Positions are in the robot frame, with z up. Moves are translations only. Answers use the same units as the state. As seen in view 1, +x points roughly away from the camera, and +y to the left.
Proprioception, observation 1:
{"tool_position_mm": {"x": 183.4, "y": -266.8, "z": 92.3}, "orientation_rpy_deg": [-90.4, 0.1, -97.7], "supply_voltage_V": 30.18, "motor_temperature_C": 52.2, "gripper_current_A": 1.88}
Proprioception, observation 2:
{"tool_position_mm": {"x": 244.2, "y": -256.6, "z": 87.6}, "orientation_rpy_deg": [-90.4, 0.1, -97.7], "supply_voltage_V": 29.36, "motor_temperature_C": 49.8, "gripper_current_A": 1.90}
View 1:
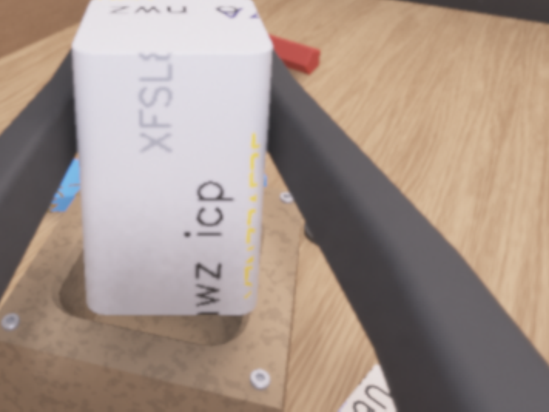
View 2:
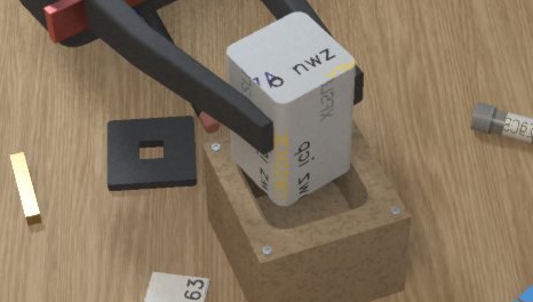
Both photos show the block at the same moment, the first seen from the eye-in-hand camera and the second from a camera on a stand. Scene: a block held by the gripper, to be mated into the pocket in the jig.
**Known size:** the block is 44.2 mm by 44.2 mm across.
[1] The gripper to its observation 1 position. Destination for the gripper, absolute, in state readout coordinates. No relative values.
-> {"x": 183.4, "y": -266.8, "z": 92.3}

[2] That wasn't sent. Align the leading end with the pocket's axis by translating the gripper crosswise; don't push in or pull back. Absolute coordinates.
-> {"x": 252.0, "y": -255.5, "z": 87.6}

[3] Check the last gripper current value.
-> 1.90 A
